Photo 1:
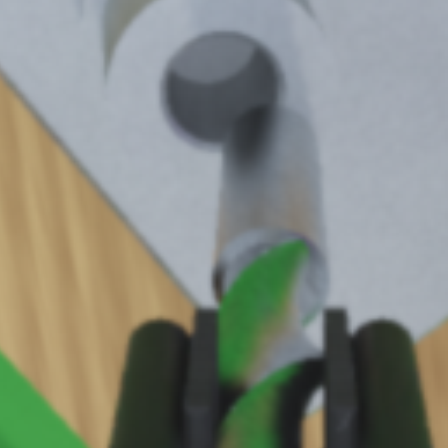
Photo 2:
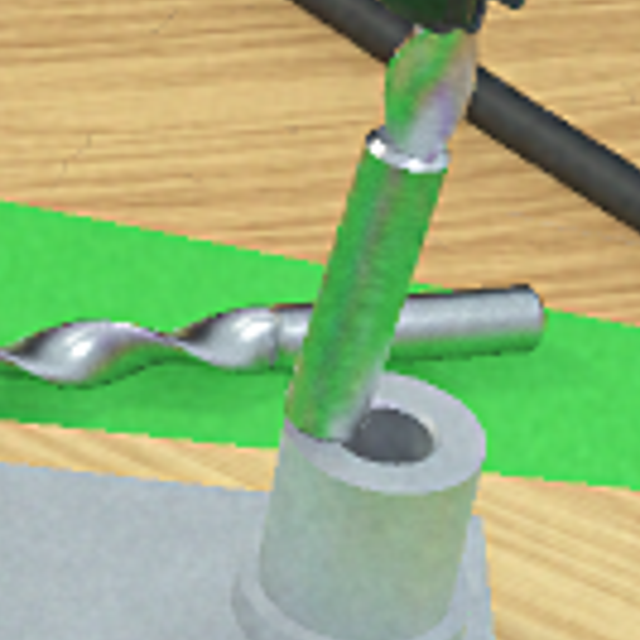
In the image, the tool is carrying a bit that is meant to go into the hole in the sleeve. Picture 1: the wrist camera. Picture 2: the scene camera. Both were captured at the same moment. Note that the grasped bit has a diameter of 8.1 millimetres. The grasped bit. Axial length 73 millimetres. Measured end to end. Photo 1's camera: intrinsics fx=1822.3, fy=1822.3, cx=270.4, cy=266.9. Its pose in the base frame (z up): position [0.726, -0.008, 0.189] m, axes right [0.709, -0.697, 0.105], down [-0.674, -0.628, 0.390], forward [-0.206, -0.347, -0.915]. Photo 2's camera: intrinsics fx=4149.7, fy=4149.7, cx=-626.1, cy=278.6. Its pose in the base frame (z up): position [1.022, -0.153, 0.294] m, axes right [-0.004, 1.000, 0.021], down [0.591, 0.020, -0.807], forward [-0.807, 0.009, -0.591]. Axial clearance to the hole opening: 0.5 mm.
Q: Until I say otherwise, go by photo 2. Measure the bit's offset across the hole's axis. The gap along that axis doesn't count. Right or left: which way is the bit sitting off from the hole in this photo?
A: left
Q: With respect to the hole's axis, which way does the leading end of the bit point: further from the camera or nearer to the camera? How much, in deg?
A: nearer, 4.1 degrees
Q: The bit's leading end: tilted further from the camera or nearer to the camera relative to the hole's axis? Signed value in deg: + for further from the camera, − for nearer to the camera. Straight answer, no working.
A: -4.1
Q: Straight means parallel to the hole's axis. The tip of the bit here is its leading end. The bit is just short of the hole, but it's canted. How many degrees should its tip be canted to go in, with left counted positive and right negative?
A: -5.1°
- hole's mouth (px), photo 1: x=222, y=92
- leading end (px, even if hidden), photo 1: x=271, y=148
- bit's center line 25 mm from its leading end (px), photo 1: x=271, y=247
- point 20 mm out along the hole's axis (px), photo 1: x=244, y=174
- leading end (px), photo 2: x=321, y=422
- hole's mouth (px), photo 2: x=385, y=431
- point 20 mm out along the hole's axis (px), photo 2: x=420, y=267
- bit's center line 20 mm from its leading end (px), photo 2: x=374, y=254
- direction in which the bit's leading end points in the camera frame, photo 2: [-0.13, 0.82, 0.55]
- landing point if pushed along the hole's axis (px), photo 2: x=320, y=426
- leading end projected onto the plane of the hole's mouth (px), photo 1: x=270, y=146
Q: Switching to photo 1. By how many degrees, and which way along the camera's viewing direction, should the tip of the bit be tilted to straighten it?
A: 4.2° toward the camera
